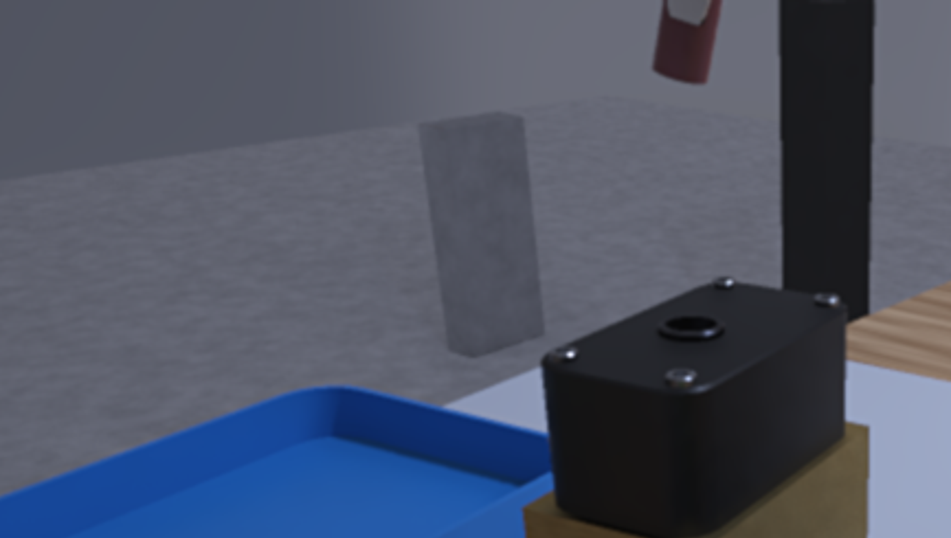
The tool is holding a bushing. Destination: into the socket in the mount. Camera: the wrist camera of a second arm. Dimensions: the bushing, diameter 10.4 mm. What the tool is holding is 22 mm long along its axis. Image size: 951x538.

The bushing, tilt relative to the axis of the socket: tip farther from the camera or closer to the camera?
farther

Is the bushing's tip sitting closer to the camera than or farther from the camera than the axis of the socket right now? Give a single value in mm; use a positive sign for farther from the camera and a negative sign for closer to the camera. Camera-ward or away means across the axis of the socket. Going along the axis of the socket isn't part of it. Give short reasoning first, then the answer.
Tip at [679, 74], socket at [691, 323]
Gap along the axis ≈ 48.0 mm
Pushed straight in, it lands at [691, 323]
Its miss has a component of 0.0 px closer to the camera
Scale that way ≈ 1.52 px/mm
Offset = 0.0 / 1.52 = 0.0 mm
So: 0.0

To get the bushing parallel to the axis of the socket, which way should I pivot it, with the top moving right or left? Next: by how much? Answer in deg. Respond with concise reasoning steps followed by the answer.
Tip at [679, 74]
10 mm back along its center line: [689, 19]
If it were straight, that would be at [677, 16]
The difference has a component of 12.3 px right
At about 5.59 px/mm, that's 12.3 / 5.59 = 2.2 mm
Its top leans asin(2.2 / 10) = 13° that way, so its tip points left
So: left, 13 degrees

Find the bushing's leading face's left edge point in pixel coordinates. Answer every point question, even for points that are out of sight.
[651, 67]

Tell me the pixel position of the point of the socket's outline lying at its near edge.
[691, 331]

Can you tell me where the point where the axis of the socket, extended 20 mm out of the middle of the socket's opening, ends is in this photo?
[686, 225]
